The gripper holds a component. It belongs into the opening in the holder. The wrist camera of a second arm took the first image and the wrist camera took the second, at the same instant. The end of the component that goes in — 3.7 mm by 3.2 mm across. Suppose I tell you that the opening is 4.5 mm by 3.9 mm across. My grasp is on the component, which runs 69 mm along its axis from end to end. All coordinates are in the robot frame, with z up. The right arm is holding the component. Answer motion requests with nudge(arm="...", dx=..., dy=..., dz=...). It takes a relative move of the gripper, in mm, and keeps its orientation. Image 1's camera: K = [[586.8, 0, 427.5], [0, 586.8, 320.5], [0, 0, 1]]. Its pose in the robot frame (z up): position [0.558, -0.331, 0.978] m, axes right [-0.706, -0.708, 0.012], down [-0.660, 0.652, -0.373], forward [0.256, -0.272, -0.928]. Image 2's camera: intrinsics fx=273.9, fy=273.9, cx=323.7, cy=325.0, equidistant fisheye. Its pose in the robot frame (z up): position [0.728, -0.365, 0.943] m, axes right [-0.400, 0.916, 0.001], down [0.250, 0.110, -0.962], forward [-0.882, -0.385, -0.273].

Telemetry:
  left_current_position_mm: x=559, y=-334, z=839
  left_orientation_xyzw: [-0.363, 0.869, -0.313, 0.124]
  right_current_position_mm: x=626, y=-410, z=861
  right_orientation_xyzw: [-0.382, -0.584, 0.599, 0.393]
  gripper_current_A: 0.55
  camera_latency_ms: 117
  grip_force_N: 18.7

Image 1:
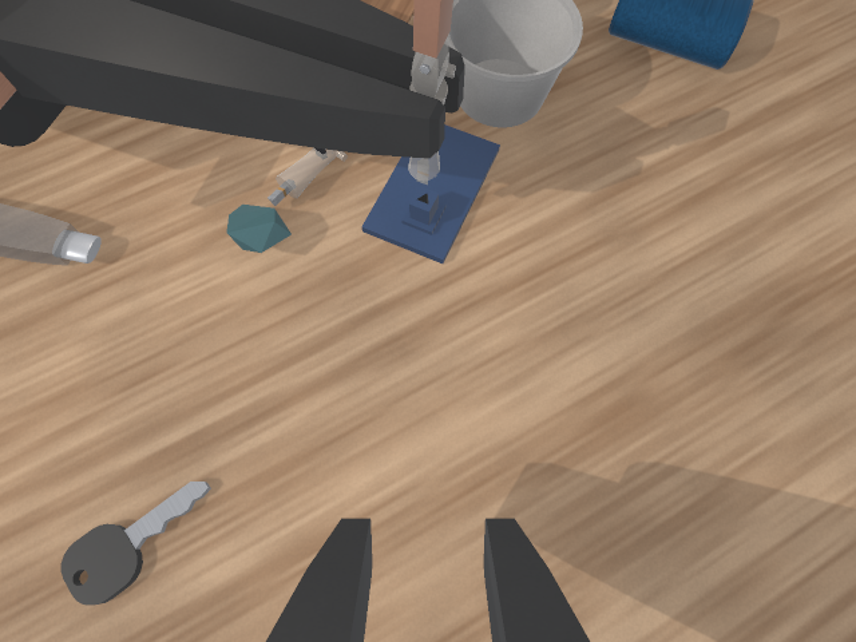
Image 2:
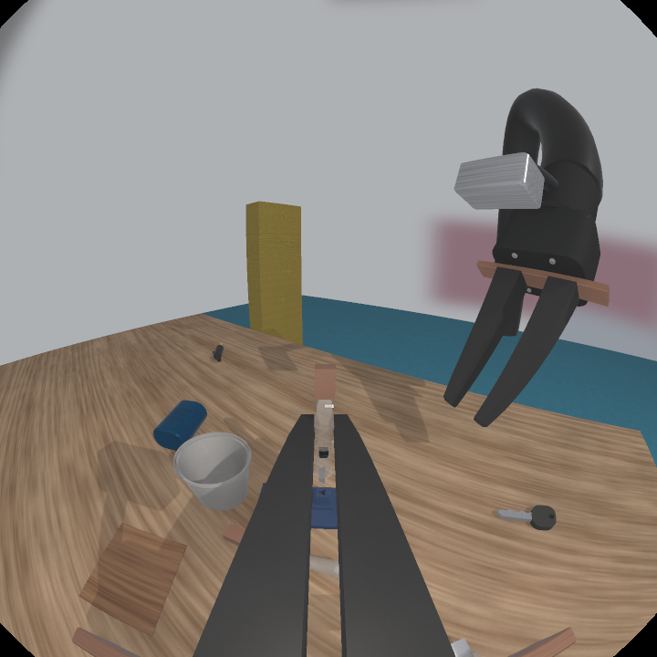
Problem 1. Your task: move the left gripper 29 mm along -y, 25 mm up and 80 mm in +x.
nudge(arm="left", dx=80, dy=-29, dz=25)
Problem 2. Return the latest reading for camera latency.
117 ms
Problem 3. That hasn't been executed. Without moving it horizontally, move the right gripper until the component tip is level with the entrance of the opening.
nudge(arm="right", dx=0, dy=0, dz=-10)
